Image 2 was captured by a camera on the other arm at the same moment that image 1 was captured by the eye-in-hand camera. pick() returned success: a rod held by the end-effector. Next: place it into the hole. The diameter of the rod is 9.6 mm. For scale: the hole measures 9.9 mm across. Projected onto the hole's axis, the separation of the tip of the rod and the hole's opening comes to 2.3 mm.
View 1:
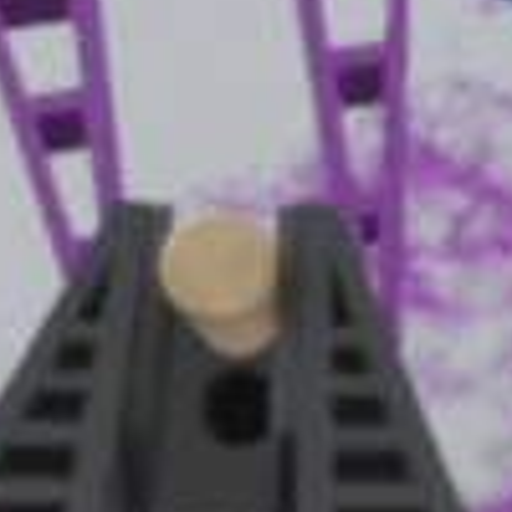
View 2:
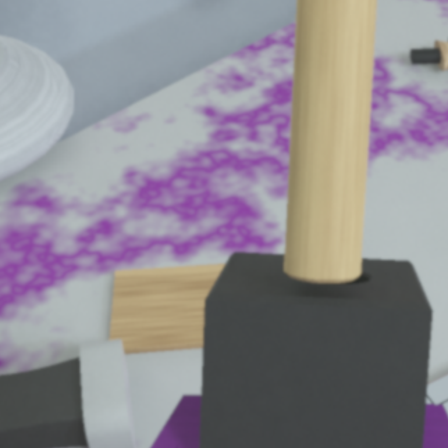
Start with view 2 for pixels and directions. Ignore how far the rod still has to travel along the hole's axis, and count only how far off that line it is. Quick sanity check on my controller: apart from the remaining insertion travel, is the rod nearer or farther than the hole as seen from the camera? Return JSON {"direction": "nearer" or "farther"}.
{"direction": "nearer"}

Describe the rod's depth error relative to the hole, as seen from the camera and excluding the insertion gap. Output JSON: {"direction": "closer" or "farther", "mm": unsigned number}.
{"direction": "closer", "mm": 10.8}

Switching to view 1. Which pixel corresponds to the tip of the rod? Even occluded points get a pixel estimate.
(239, 314)

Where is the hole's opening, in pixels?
(239, 407)

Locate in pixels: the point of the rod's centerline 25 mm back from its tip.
(233, 301)

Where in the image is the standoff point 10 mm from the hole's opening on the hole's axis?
(237, 406)

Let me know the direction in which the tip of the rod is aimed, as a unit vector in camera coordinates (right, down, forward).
[-0.01, 0.05, 1.00]

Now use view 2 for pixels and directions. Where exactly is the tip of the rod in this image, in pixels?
(322, 275)

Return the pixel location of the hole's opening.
(334, 275)

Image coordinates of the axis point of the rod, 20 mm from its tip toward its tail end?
(330, 115)

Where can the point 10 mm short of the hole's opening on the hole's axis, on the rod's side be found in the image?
(338, 203)

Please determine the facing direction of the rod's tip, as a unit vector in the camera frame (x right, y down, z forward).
[-0.07, 0.99, 0.15]

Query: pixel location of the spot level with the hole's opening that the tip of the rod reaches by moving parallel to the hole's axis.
(321, 293)

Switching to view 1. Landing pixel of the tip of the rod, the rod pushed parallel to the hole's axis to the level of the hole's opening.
(239, 316)

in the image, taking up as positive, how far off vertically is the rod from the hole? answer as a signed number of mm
+10.9 mm

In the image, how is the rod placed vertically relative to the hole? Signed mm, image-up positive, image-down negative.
+10.9 mm
